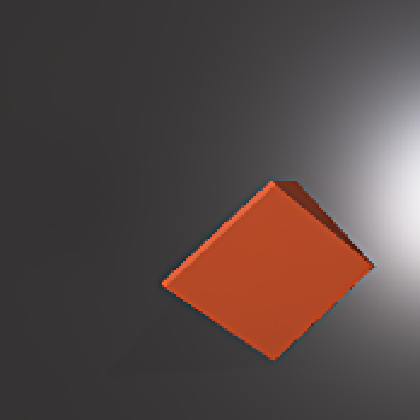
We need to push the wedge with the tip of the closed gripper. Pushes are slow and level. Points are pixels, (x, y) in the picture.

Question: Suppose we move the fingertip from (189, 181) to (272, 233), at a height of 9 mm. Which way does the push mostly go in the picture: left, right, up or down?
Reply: right

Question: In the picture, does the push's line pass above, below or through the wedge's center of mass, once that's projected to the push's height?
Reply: Above it

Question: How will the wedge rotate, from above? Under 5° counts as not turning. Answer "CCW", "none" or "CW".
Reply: CW
